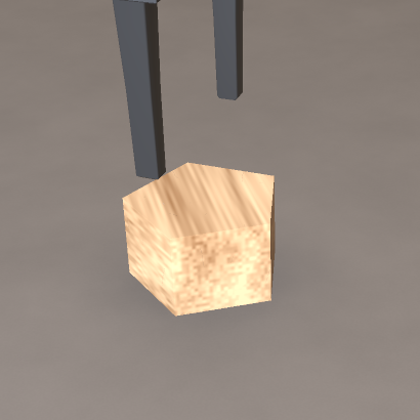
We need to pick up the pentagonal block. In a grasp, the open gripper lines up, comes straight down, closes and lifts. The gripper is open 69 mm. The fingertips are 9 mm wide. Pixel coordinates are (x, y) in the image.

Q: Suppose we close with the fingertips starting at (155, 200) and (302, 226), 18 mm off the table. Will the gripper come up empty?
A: No.
